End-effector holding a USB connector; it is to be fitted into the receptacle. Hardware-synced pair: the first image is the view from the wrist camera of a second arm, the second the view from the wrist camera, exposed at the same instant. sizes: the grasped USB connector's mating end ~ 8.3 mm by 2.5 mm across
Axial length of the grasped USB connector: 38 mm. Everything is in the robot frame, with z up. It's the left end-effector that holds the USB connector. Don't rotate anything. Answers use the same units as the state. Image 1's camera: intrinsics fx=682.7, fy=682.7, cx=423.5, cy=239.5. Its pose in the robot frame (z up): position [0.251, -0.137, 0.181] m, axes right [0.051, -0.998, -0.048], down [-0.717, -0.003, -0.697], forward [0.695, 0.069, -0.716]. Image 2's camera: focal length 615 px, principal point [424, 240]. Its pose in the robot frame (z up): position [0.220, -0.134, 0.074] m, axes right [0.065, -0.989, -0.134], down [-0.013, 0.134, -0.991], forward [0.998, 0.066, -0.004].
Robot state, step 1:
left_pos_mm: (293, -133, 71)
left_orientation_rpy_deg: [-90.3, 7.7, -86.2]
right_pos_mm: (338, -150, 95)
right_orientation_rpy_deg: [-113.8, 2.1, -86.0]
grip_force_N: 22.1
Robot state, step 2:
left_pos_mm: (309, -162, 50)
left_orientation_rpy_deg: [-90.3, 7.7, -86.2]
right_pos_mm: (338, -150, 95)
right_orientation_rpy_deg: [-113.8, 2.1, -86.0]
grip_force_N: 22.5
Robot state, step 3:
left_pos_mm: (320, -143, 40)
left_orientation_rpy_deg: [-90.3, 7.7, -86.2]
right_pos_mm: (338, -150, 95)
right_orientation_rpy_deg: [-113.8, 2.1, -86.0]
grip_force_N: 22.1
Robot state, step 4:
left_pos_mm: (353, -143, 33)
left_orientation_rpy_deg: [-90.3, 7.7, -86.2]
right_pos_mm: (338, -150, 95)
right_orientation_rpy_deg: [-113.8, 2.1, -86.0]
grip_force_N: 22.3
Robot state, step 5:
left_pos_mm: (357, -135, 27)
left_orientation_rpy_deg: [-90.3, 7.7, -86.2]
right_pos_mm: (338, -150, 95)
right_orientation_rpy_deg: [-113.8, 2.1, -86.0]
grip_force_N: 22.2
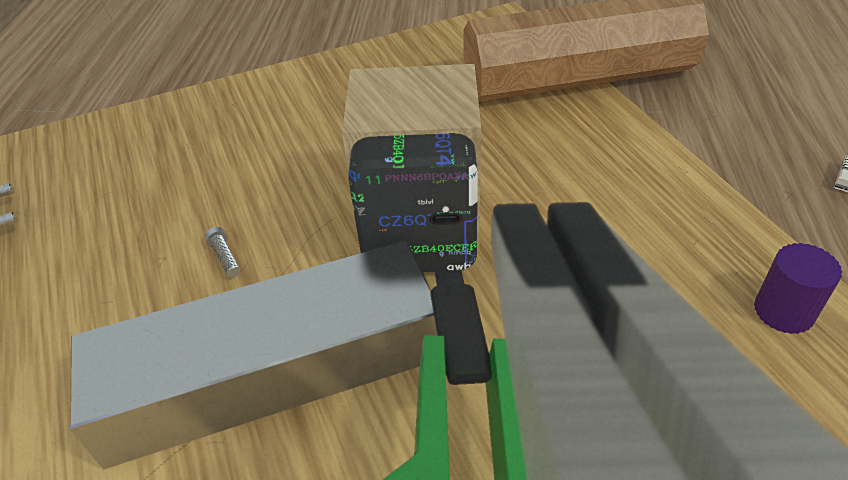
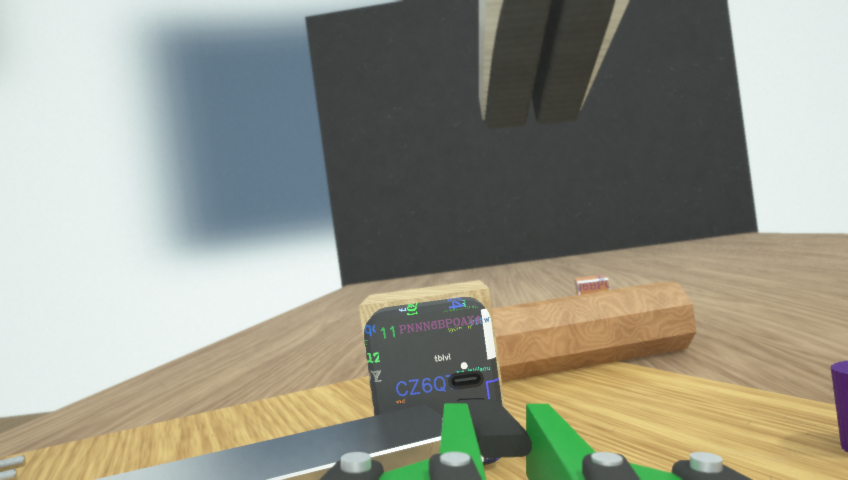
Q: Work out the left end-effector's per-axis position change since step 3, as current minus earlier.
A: (37, 8, -13)
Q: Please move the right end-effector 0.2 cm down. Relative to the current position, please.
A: (0, 0, -2)
